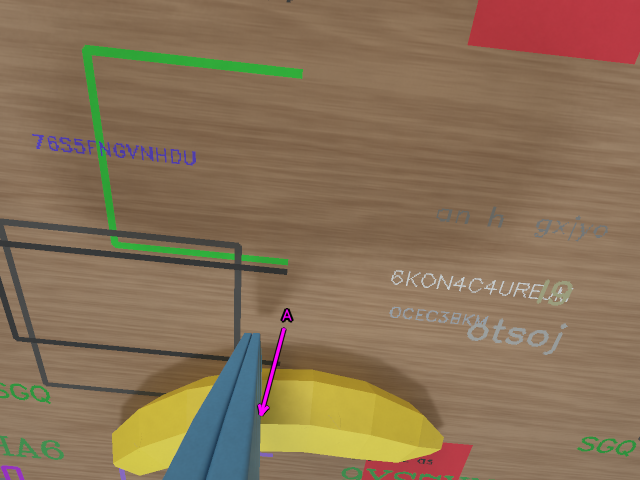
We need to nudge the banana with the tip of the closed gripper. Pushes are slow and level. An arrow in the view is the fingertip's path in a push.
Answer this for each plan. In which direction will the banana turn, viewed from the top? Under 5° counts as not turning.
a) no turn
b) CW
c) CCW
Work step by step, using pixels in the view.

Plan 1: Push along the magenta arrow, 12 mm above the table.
Center of mass: (260, 421)
Path: (283, 329) to (261, 414)
The line of the push goes through the center of mass.
That leaves almost no lever to turn it.
Answer: a
